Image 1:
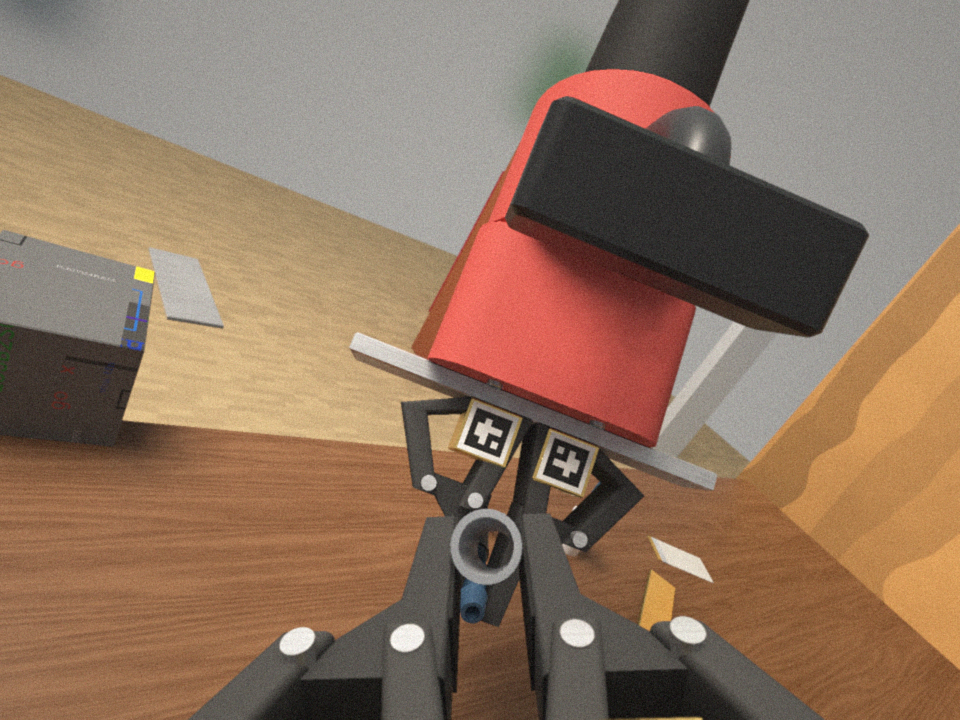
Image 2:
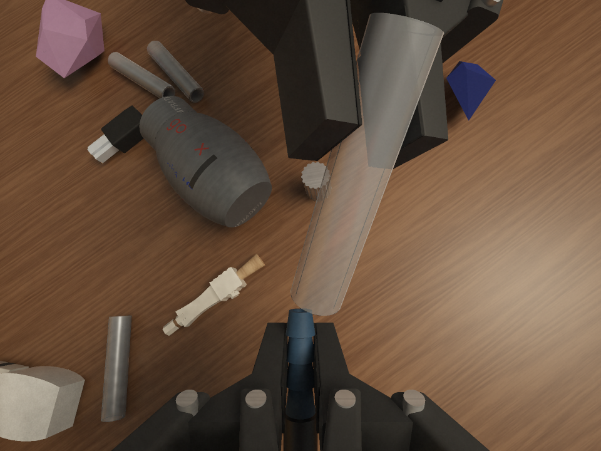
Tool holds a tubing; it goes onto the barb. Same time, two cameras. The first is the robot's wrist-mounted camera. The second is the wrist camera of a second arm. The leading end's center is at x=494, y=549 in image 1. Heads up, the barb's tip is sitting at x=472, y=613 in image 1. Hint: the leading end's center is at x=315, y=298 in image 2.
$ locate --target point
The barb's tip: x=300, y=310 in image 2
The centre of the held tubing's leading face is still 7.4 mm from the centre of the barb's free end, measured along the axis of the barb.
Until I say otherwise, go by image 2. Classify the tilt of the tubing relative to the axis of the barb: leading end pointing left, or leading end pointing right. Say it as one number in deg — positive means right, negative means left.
-14

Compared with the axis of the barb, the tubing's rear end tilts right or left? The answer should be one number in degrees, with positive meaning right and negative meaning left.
14

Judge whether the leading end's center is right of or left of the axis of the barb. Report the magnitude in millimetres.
right, 3.9 mm

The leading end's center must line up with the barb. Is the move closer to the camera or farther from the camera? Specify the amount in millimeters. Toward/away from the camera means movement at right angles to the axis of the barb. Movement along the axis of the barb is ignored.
farther, 24.9 mm

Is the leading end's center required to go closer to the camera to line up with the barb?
no

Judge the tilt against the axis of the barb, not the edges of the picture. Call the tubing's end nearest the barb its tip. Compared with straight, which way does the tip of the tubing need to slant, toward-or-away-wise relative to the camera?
Toward the camera
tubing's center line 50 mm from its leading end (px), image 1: x=487, y=546
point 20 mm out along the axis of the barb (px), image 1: x=470, y=667
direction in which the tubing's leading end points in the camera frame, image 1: [0.05, 0.35, 0.94]
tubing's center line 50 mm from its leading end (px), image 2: x=396, y=54
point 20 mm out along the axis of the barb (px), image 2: x=300, y=243
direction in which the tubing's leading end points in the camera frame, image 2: [-0.24, 0.88, 0.42]
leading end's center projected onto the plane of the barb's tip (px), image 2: x=315, y=332
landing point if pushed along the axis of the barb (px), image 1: x=494, y=534

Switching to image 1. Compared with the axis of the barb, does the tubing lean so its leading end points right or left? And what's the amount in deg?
right, 3 degrees

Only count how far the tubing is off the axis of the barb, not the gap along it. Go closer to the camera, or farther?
Farther.

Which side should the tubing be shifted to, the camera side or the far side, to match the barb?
The far side, 24.4 mm.
